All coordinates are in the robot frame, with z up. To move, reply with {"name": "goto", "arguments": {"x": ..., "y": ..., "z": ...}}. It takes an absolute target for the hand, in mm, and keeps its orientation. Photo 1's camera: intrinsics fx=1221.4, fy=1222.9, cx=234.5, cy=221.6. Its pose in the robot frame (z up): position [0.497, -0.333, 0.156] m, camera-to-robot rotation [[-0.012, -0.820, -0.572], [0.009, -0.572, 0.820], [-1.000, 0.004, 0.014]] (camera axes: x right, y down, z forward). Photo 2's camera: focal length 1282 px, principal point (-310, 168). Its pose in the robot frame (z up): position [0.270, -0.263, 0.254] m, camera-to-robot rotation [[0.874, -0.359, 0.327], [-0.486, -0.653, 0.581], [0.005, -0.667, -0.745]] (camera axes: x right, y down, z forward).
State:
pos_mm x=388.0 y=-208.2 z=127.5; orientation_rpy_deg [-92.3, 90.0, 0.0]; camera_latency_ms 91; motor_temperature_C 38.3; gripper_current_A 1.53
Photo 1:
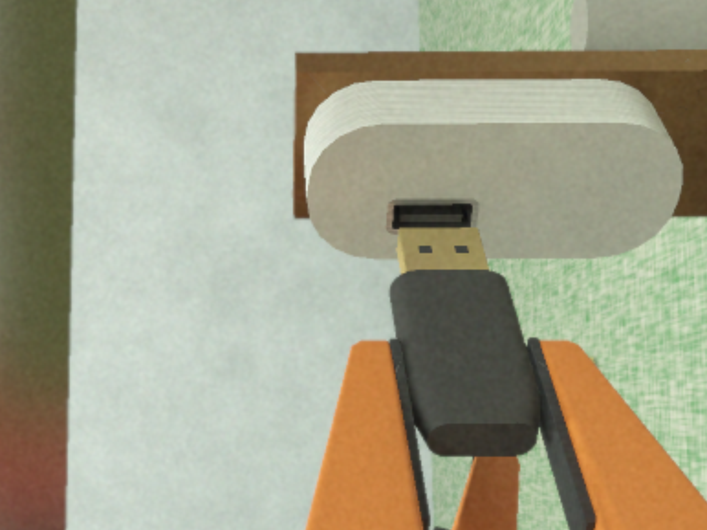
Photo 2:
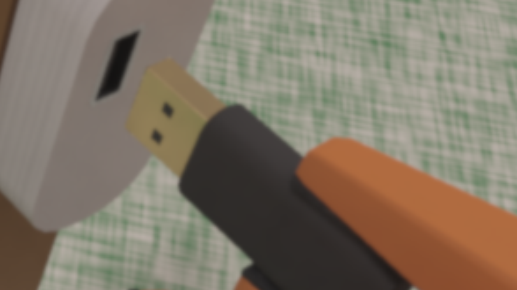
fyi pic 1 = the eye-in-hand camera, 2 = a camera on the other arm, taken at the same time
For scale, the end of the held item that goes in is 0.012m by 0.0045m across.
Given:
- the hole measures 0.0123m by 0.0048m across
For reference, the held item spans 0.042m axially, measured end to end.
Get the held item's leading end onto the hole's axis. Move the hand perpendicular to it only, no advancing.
{"name": "goto", "arguments": {"x": 388.0, "y": -208.2, "z": 127.5}}
